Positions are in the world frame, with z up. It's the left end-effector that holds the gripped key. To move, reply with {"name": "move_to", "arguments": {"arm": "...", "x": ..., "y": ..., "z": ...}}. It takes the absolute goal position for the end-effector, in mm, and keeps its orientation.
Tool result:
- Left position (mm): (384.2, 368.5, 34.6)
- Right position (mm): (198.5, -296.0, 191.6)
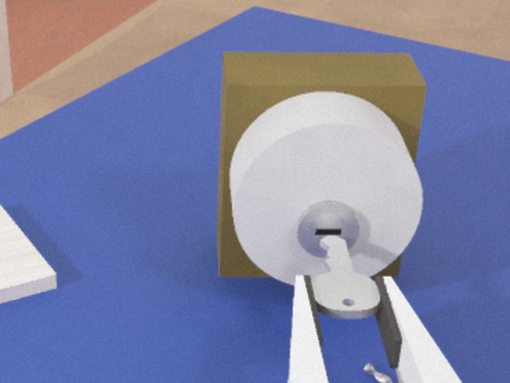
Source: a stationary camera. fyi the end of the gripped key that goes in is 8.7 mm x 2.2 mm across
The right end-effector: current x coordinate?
198.5
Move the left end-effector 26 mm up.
{"name": "move_to", "arguments": {"arm": "left", "x": 384.2, "y": 368.5, "z": 60.6}}
